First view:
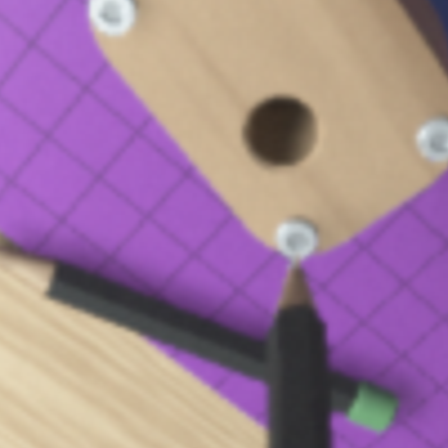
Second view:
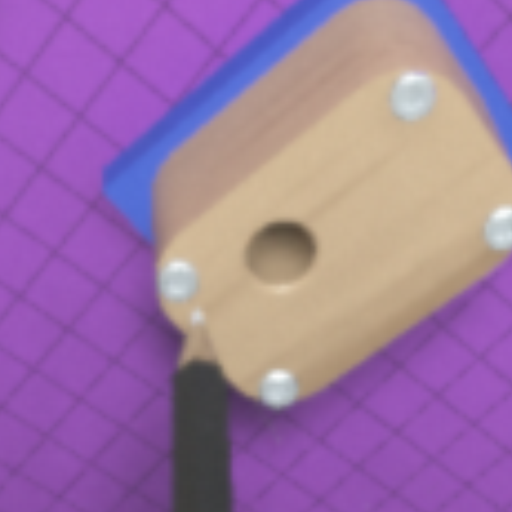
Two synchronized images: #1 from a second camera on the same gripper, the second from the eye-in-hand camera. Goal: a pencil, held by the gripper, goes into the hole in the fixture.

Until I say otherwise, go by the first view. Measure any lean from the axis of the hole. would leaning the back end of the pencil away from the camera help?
no
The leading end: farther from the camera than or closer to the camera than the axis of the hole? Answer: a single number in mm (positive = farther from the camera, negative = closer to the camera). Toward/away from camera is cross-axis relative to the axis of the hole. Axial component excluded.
13.8
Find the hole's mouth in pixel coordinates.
[283, 134]
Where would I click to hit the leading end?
[295, 256]
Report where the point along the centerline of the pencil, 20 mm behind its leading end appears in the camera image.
[297, 334]
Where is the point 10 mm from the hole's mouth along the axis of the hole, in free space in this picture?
[283, 165]
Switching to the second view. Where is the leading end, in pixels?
[197, 312]
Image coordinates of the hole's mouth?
[281, 257]
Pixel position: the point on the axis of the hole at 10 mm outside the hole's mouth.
[288, 291]
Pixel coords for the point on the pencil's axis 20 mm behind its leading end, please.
[199, 389]
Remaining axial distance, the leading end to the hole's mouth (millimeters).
11.0 mm
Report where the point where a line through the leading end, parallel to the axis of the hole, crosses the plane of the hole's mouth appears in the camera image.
[193, 274]
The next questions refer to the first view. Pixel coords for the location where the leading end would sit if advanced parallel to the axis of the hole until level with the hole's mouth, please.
[294, 220]
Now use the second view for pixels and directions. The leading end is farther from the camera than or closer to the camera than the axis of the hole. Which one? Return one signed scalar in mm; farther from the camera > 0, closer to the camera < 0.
0.2
